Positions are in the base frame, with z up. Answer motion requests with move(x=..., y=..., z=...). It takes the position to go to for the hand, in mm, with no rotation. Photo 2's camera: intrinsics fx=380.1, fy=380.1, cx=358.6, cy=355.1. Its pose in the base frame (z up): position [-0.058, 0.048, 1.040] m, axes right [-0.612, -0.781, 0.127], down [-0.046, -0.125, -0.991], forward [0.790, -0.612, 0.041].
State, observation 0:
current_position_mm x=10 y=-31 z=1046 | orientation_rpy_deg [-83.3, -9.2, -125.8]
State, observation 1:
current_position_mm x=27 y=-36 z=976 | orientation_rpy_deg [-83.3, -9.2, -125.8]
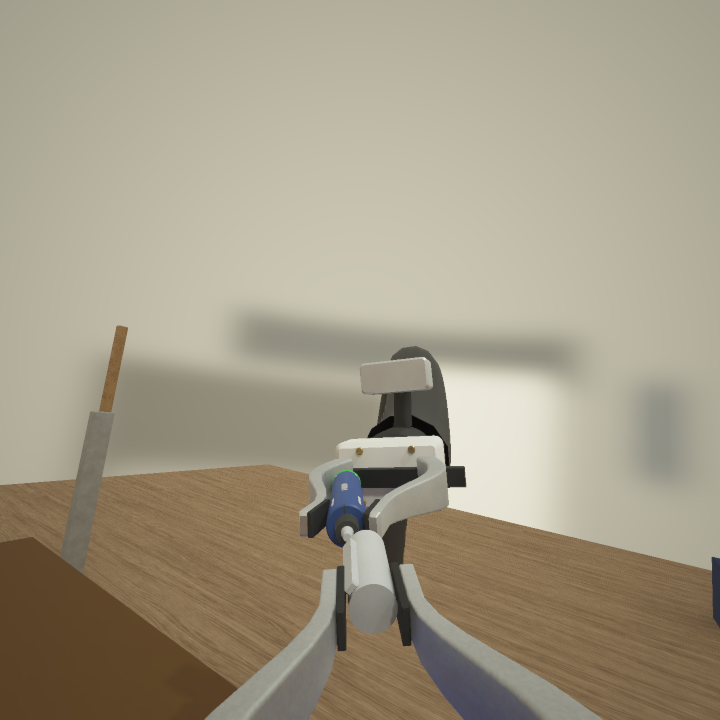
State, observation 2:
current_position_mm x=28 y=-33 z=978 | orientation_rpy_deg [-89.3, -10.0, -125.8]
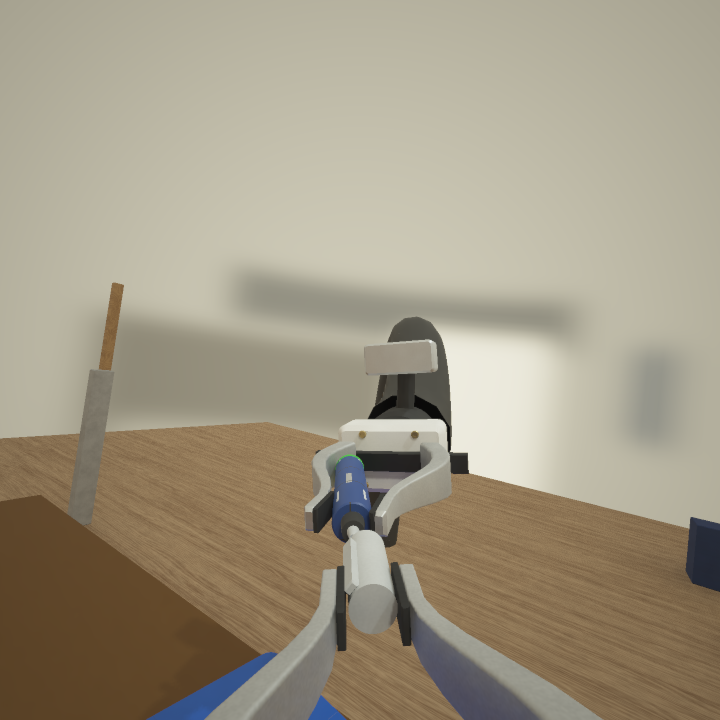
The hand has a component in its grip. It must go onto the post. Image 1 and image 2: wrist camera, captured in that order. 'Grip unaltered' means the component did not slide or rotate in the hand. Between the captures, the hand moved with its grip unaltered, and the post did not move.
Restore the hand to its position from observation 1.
move(x=27, y=-36, z=976)
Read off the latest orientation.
[-89.3, -10.0, -125.8]
